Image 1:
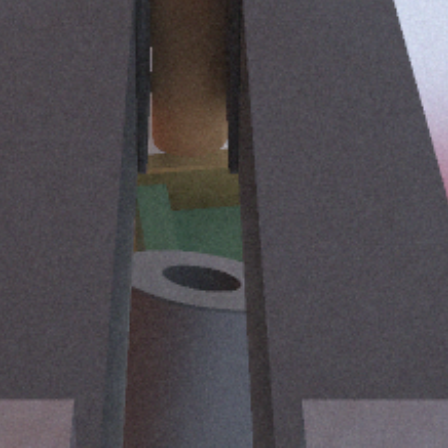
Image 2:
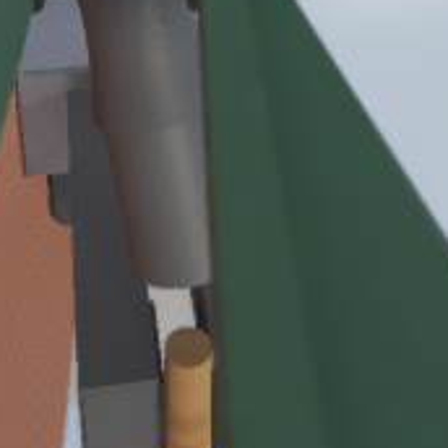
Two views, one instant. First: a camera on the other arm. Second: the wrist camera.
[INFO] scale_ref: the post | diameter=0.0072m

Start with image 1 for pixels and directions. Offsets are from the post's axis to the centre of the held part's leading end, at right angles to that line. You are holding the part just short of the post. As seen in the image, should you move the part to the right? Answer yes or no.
No
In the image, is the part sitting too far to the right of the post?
Yes
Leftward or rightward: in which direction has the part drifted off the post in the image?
Rightward
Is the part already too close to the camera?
Yes
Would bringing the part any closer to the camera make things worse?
Yes
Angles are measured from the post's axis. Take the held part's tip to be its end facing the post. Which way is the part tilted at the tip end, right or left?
Right
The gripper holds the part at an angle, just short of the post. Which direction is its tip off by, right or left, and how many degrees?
Right, 9 degrees
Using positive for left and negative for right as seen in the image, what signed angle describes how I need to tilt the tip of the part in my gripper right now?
9°
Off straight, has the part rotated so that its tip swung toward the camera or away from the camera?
Away from the camera
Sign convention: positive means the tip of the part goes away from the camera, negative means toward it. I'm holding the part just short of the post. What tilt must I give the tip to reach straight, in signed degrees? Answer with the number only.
-17
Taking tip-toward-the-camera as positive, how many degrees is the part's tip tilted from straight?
-17 degrees
